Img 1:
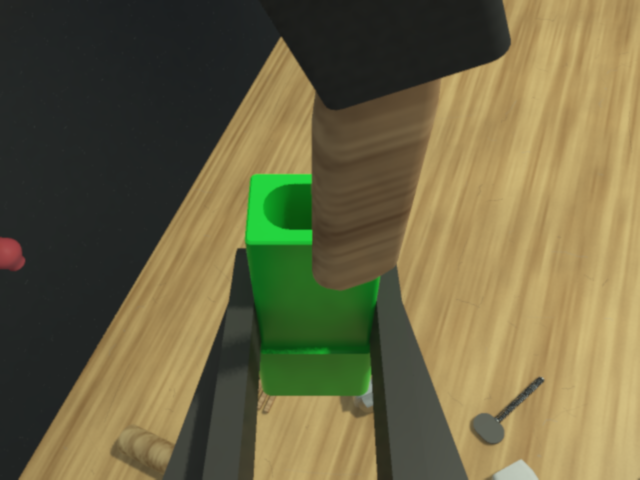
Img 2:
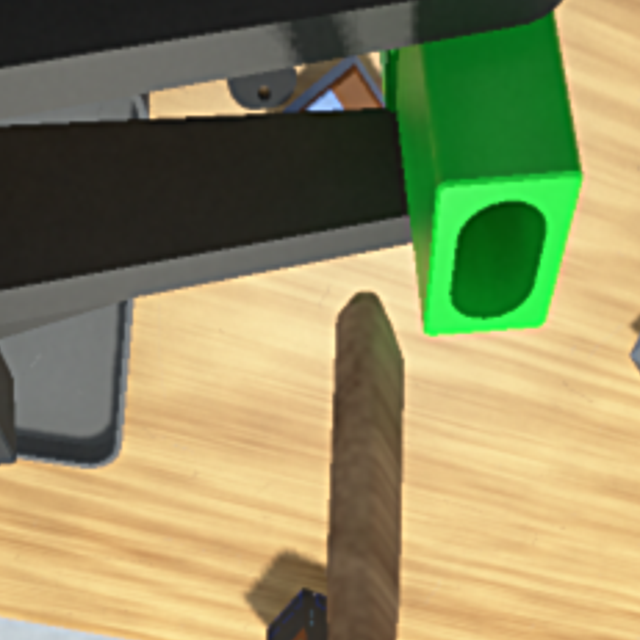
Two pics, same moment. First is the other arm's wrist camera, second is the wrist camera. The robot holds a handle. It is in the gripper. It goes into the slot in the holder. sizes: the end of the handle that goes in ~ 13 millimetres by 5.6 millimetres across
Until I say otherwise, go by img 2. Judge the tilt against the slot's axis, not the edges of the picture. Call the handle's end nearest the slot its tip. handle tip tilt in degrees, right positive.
6
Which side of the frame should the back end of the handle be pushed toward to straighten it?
Right
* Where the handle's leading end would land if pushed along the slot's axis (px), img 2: [371, 311]
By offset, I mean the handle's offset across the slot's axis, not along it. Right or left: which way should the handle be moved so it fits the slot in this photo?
right
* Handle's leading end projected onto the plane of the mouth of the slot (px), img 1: [353, 277]
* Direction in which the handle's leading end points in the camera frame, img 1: [0.00, 0.51, 0.86]
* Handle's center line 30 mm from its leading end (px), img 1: [370, 148]
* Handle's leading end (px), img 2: [372, 314]
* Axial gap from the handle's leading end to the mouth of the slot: 0.4 mm
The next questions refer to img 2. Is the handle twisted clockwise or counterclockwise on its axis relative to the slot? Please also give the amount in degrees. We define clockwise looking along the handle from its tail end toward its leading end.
Counterclockwise, 20°
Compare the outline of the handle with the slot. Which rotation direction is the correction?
Clockwise
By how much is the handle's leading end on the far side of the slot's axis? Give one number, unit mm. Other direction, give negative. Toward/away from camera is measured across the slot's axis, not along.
3.4
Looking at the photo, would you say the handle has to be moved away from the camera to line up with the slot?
No
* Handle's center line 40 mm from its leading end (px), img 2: [363, 623]
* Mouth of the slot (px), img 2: [496, 264]
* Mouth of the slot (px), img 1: [315, 206]
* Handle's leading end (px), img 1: [354, 275]
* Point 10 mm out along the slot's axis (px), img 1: [315, 163]
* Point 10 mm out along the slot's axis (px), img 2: [507, 338]
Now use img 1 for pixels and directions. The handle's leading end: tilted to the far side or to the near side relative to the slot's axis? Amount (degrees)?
Far side, 6°
